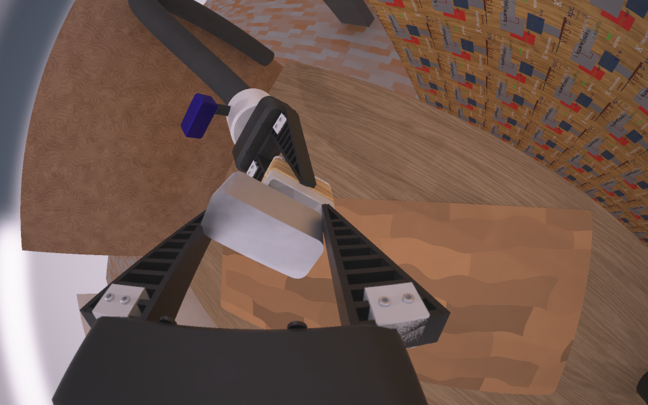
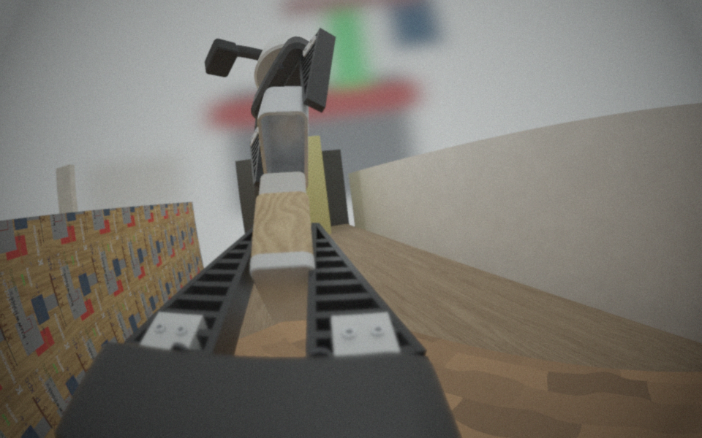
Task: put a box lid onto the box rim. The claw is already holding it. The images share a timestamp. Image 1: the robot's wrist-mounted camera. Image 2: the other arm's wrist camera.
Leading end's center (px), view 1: x=270, y=211
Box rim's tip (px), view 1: x=296, y=205
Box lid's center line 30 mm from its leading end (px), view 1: x=261, y=236
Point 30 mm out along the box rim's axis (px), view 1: x=295, y=225
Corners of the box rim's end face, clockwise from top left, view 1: x=268, y=173, x=337, y=210, x=321, y=234, x=254, y=200
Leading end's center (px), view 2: x=284, y=156
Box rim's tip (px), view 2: x=286, y=210
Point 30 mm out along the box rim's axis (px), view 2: x=286, y=176
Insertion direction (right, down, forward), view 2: [0.15, 0.76, -0.63]
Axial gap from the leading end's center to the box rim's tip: 28.0 mm
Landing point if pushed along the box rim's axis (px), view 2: x=283, y=188
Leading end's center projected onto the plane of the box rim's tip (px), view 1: x=274, y=194

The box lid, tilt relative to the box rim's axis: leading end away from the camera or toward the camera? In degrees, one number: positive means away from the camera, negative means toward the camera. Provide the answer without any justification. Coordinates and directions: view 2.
2

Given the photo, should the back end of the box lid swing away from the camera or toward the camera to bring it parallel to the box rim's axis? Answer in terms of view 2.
Away

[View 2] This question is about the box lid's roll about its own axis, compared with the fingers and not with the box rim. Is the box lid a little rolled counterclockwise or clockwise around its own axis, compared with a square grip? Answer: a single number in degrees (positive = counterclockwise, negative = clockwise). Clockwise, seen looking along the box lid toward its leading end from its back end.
-30

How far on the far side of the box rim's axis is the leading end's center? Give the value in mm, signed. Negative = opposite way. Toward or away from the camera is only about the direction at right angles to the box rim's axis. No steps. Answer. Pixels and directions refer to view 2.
-17.4

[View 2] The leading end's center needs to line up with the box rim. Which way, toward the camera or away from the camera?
Away

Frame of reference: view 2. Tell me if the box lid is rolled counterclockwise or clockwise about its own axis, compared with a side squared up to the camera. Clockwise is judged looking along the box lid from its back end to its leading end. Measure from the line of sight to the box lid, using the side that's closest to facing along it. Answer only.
Clockwise
